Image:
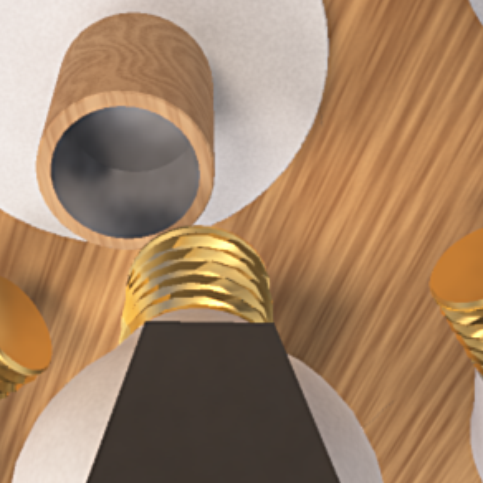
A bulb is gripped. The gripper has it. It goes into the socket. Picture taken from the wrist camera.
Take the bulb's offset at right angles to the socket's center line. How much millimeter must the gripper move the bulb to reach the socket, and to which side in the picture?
14.0 mm to the left
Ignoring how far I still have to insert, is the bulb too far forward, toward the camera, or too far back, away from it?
It's too far back.
